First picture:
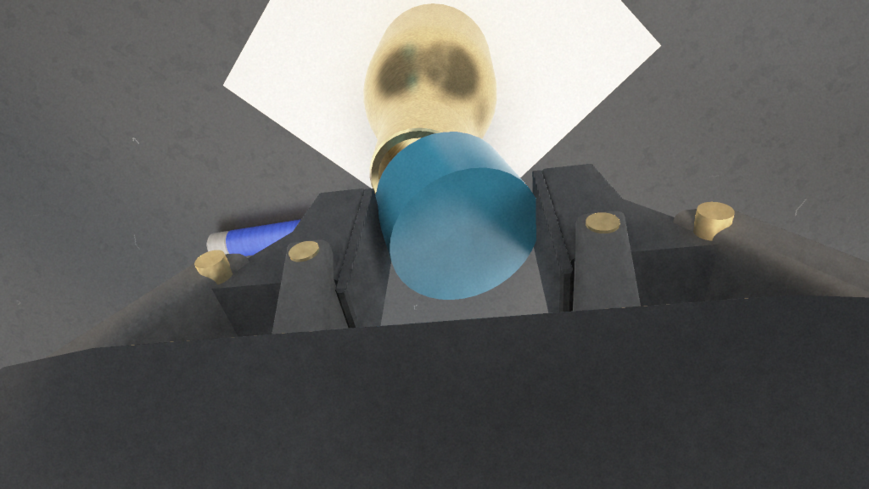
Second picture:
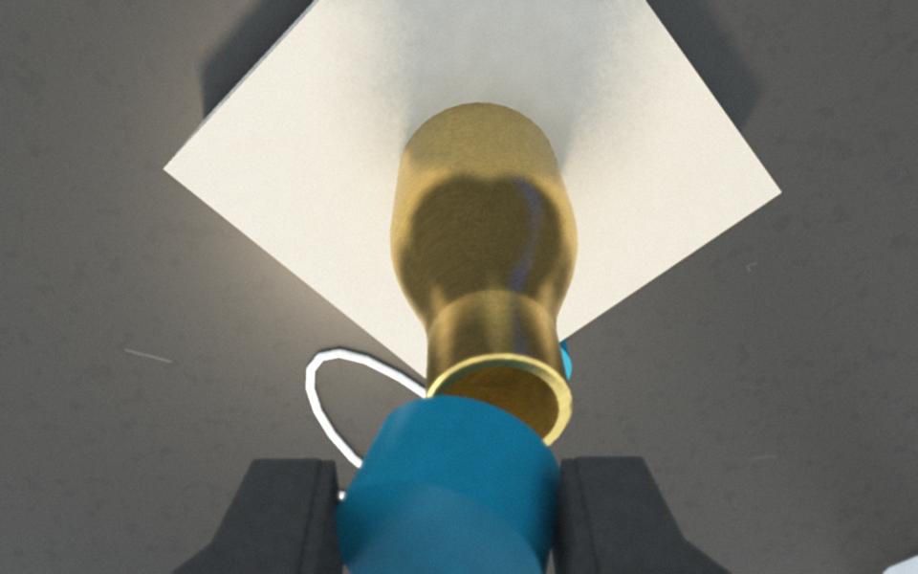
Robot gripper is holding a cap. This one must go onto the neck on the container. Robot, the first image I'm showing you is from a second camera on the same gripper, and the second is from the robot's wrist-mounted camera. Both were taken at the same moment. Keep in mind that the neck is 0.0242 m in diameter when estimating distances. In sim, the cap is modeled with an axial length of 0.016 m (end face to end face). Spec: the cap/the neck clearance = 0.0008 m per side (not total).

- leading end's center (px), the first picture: (443, 196)
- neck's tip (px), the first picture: (421, 178)
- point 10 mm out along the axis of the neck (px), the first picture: (418, 200)
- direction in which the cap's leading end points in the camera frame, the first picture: [-0.26, -0.56, 0.79]
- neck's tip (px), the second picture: (498, 413)
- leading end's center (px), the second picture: (466, 469)
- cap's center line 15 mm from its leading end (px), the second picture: (436, 552)
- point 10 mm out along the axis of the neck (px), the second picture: (502, 460)
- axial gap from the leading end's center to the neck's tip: 10.9 mm
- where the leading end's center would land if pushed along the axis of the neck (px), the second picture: (465, 417)
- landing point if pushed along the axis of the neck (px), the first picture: (443, 172)

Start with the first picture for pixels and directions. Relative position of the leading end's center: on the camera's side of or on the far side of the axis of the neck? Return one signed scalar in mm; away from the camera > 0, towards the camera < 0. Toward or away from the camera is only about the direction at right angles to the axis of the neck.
-2.0

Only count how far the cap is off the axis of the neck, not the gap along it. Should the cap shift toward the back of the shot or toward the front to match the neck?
Toward the back

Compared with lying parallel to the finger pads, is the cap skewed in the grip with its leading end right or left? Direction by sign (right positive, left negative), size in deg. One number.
-17

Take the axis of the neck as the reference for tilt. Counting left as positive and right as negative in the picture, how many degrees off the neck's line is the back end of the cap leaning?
-17°

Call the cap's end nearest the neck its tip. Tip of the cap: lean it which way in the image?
Right

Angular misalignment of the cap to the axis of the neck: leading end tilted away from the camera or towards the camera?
away

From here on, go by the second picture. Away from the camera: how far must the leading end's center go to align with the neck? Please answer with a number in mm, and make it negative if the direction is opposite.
-0.5
